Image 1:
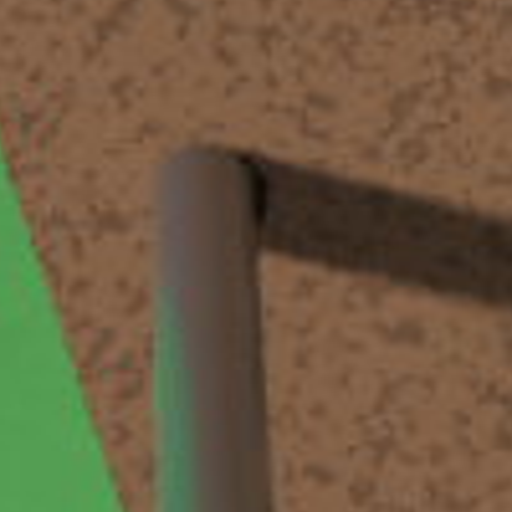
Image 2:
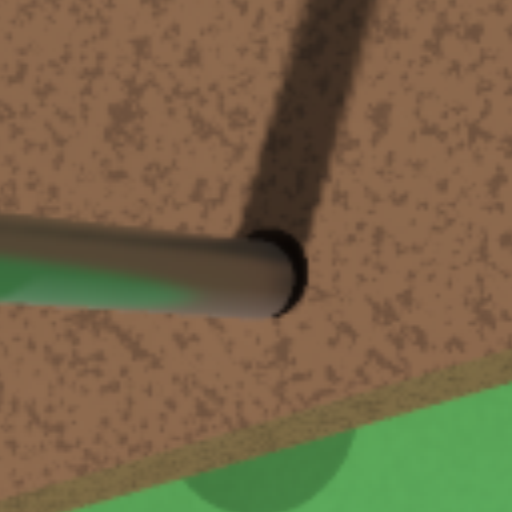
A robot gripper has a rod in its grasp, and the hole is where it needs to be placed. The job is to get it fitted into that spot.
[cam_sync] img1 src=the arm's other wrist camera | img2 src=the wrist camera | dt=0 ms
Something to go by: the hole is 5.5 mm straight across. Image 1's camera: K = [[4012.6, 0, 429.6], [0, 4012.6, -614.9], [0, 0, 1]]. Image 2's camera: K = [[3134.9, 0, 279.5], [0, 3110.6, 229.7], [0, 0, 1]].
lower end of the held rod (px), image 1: (201, 189)
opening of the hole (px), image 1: (210, 199)
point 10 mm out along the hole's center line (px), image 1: (216, 311)
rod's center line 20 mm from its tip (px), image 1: (212, 426)
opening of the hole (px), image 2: (268, 273)
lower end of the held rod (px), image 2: (258, 280)
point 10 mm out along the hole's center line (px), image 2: (184, 265)
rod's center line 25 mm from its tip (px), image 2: (32, 260)
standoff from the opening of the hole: 0.000 m
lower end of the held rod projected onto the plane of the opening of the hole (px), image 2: (259, 280)
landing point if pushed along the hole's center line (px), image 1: (201, 188)

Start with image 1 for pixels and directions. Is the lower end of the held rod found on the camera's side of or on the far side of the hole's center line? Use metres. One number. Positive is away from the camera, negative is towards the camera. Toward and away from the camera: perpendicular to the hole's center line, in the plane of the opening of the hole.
-0.001

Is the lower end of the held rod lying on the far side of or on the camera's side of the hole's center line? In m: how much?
camera's side, 0.001 m

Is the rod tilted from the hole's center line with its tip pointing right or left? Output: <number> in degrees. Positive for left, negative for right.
0
